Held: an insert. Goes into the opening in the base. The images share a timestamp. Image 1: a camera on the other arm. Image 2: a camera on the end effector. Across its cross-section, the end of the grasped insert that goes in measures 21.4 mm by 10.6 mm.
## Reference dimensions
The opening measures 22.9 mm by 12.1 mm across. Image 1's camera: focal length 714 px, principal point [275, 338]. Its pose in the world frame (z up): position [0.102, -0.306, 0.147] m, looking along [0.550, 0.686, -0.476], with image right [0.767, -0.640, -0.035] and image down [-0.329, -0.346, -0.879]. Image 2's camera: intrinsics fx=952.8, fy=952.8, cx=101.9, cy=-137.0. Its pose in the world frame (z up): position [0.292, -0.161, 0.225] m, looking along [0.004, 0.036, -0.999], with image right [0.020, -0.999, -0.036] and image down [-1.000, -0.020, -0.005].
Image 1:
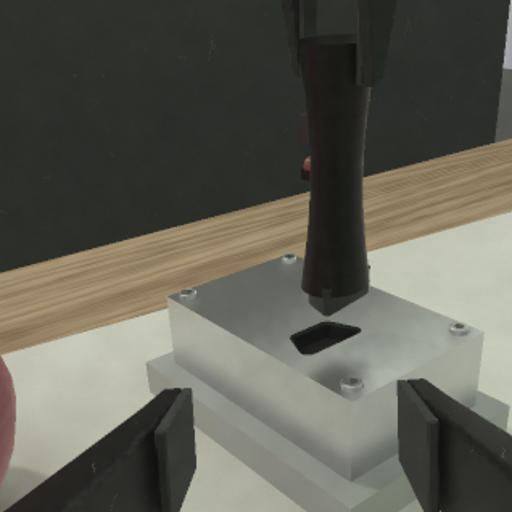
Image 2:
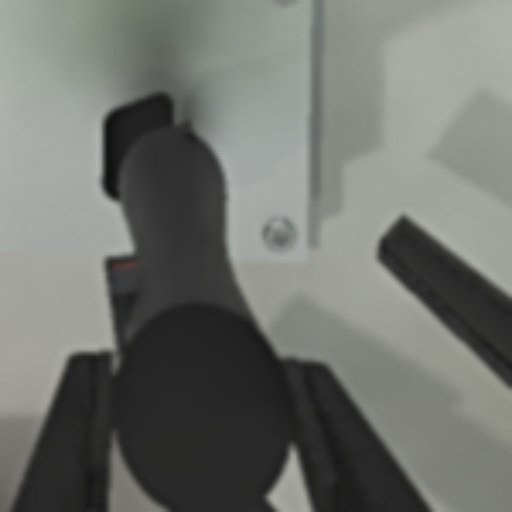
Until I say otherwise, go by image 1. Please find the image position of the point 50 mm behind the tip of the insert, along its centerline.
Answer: [337, 129]
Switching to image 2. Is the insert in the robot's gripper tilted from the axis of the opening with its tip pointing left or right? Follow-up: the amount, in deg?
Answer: 0°
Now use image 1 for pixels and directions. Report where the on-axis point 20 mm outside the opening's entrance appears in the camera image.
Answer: [321, 277]
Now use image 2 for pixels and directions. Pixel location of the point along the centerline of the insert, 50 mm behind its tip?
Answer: [189, 311]
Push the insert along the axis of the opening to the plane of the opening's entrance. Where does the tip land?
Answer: [168, 156]
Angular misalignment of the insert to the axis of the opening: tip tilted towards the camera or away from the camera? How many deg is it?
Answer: 0°
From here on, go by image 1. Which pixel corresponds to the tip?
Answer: [335, 300]
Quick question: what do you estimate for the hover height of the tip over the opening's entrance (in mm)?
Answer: 14.4 mm
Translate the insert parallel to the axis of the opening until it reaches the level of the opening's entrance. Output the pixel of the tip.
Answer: [334, 342]
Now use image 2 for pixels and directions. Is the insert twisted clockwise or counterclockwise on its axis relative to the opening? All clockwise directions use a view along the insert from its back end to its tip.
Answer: Counterclockwise
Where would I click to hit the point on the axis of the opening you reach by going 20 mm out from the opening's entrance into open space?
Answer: [137, 190]
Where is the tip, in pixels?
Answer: [171, 181]
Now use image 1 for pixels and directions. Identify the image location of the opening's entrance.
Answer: [321, 335]
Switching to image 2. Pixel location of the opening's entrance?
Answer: [137, 155]
